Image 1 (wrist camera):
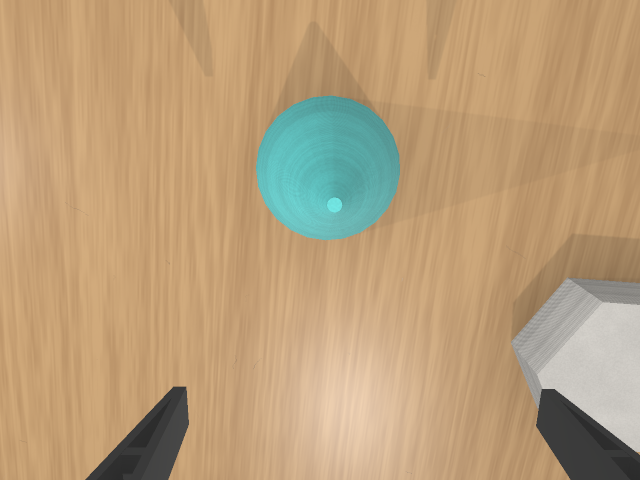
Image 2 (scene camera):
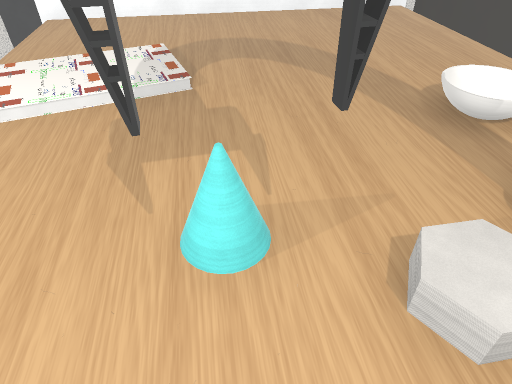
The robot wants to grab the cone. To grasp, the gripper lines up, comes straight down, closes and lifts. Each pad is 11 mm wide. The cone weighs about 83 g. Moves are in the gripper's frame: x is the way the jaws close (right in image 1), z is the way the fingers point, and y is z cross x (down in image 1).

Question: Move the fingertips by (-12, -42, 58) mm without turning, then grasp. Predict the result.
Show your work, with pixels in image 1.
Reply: Open fingertips: (187, 195) and (444, 198)
Their height above the table: 58 mm
Way in: clear.
The fingers overlap it by 20 mm from their tips.
Width at the pads: 19 mm
Once gripped, the pads press on it about 20° from head-on.
Weight: about 83 g
Center of mass: (329, 177), 1 mm horizontally from the middle of where it's gripped
The pads can hold that.
Answer: It's held firmly, and lifts cleanly.

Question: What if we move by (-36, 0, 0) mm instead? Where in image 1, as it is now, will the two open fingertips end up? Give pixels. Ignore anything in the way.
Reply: (41, 404) and (394, 406)

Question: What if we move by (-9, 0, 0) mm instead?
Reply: (150, 405) and (502, 407)
